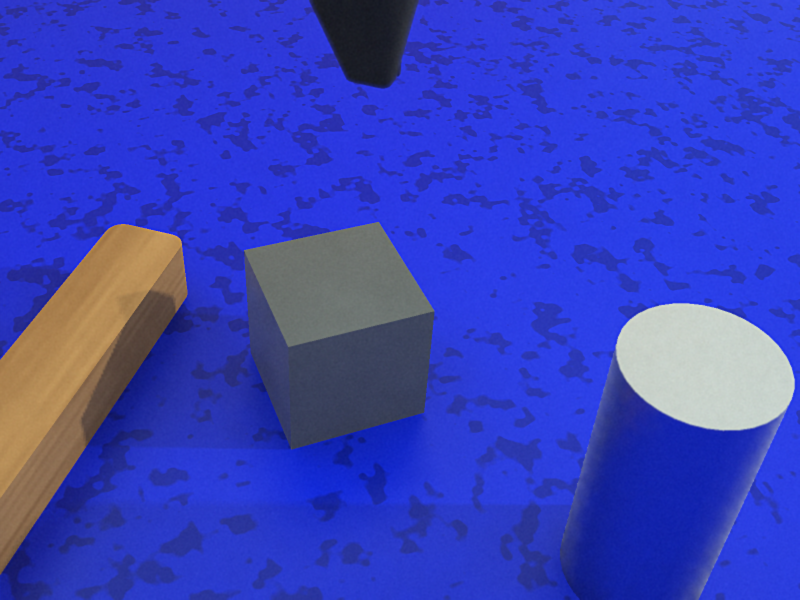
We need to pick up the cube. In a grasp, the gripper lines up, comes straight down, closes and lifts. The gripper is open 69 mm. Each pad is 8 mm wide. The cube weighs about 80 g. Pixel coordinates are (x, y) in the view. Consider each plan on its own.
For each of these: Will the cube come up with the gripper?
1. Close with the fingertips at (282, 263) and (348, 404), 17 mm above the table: Yes.
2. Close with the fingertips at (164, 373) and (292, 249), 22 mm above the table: No.
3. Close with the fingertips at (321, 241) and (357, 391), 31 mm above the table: Yes.
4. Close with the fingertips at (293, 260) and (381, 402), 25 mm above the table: Yes.
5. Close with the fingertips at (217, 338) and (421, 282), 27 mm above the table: Yes.
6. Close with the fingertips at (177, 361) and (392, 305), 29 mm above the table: No.
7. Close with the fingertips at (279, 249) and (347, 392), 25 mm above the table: Yes.
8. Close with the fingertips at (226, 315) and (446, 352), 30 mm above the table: Yes.
